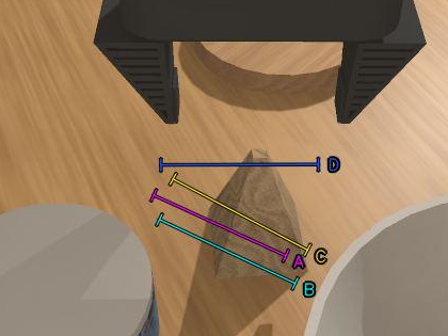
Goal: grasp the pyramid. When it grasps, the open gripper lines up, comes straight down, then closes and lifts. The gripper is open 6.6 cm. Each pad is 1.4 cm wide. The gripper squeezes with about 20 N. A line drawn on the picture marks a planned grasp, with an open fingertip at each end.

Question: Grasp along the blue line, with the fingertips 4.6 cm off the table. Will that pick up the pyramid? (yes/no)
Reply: yes
